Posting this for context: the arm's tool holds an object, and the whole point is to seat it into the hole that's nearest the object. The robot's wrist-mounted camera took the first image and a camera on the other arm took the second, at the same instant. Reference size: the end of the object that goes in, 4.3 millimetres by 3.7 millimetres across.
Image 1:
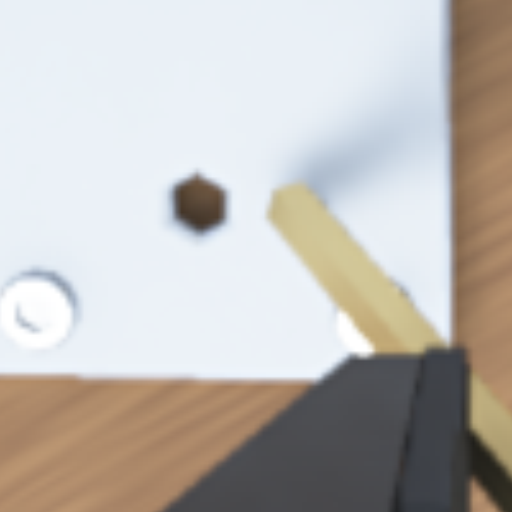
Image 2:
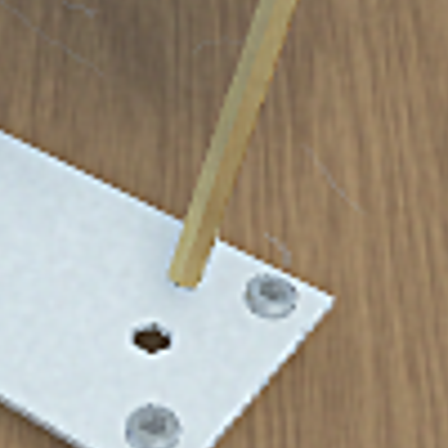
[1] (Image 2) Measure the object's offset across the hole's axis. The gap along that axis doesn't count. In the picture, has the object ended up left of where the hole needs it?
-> No

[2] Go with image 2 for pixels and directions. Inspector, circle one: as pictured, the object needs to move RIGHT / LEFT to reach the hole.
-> Left

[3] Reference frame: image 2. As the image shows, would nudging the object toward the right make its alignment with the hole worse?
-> Yes

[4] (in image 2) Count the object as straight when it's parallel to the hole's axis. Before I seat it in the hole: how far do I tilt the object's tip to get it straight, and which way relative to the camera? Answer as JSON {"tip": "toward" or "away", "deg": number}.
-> {"tip": "away", "deg": 20}

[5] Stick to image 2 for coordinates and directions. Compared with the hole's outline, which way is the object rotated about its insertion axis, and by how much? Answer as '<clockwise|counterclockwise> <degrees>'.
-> clockwise 18

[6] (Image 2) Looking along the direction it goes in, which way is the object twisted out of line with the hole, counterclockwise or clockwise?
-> It's twisted 18° clockwise out of line.

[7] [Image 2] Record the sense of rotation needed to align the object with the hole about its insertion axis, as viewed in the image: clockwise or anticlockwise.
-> anticlockwise

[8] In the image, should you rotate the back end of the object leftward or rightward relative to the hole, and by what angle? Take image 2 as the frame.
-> Leftward, 11°

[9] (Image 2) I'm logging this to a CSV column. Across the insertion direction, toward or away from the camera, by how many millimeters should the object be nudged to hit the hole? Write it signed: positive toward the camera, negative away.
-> 6.9

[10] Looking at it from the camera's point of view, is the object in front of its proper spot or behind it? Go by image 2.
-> behind
